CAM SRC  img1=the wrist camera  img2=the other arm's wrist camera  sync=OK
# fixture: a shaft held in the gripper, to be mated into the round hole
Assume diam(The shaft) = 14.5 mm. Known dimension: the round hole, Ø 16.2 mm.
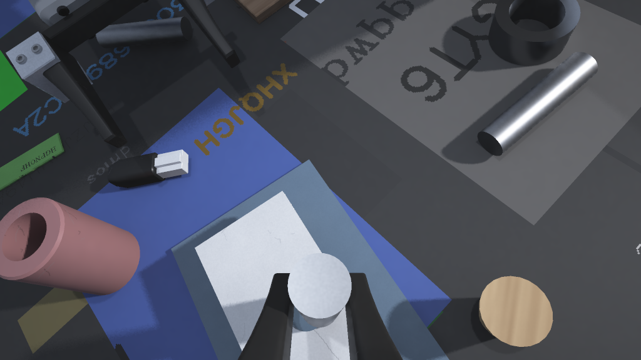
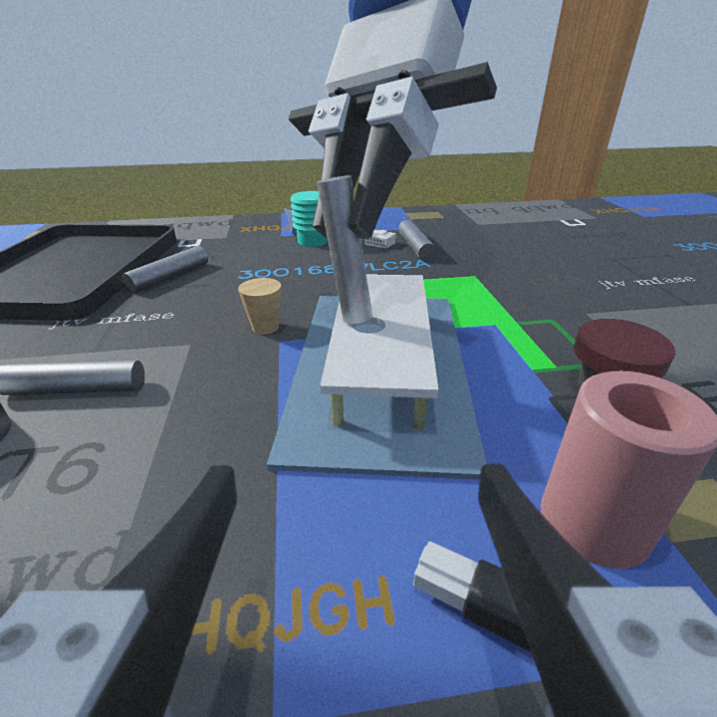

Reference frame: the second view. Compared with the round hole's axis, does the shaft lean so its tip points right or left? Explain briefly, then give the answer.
Tip at [357, 317]
50 mm back along its center line: [339, 208]
If it were straight, that would be at [356, 210]
The difference has a component of 18.2 px left
At about 2.39 px/mm, that's 18.2 / 2.39 = 7.6 mm
Its back end leans asin(7.6 / 50) = 9° that way, so its tip points right
Answer: Right

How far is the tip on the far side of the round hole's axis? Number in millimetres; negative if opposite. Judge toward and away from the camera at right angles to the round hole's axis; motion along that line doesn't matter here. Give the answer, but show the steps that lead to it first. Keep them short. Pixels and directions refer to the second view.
The second view: tip at [357, 317], round hole at [368, 324]
The first view: tip at [319, 306], round hole at [305, 308]
Let g be the gap along the axis, d the offset away from the second view's camera, and s the offset to the right in the second view
s ≈ -5.1 mm
In the second view it looks 3.5 mm out along the axis: 0.87 g + 0.49 d + 0.01 s = 3.5
In the first view it looks -4.6 mm out along the axis: 0.24 g - 0.8 d + 0.55 s = -4.6
Solving: g = 2.4 mm, d = 3.0 mm
Answer: 3.0

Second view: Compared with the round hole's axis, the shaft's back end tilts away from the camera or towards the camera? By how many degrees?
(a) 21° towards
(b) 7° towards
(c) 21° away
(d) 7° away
d

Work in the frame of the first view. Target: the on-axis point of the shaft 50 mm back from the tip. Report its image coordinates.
[319, 291]

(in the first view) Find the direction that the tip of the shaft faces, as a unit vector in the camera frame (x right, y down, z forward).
[0.00, 0.39, 0.92]

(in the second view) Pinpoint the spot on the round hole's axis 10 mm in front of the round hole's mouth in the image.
[368, 305]

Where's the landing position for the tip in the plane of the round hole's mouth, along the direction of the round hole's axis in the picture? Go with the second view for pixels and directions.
[357, 321]

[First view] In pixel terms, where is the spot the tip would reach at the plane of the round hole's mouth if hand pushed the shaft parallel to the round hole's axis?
[320, 307]
